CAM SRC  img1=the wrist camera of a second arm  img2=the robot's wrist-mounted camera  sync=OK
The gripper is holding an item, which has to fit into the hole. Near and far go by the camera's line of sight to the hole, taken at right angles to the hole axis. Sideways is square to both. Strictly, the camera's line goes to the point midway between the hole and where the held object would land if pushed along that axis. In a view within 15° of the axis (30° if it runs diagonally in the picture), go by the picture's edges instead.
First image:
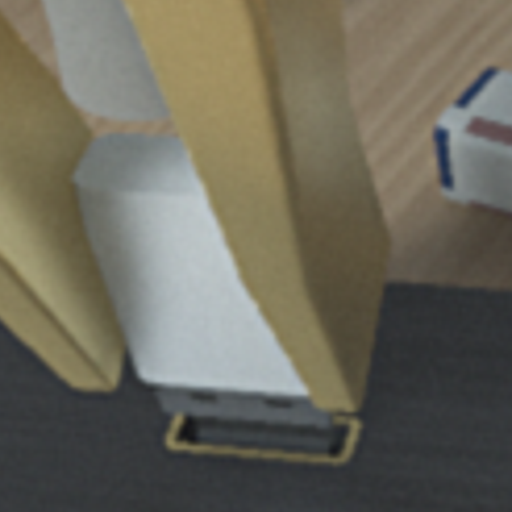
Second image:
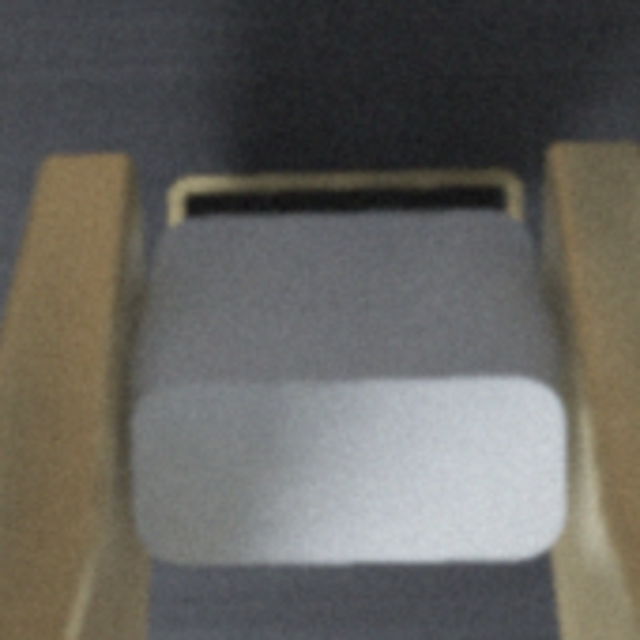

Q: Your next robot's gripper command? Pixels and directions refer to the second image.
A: It's lined up and straight, so guide it straight in.
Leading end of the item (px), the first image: (254, 405)
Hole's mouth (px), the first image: (263, 433)
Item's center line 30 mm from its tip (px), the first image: (191, 195)
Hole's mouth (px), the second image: (345, 230)
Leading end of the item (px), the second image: (344, 254)
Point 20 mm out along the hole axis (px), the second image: (349, 341)
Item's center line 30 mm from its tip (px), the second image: (347, 443)
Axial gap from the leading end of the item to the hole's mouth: 0.0047 m
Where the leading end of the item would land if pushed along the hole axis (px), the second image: (343, 231)
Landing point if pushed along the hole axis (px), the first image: (262, 433)
